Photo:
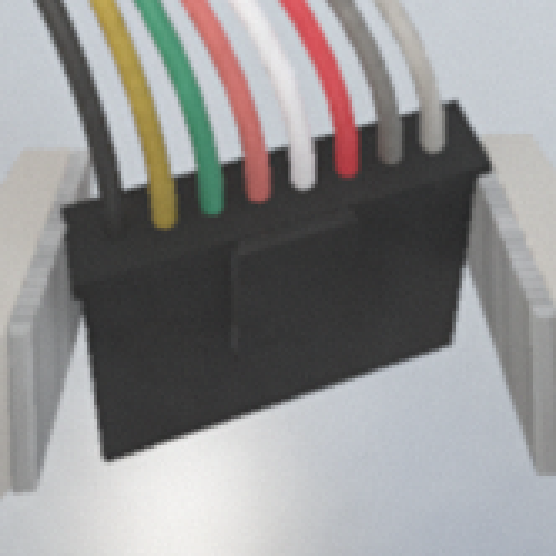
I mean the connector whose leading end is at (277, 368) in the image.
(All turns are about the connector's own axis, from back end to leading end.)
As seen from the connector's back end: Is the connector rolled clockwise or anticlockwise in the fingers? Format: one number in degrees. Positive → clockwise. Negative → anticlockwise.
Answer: -16

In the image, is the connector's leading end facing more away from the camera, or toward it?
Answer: Away
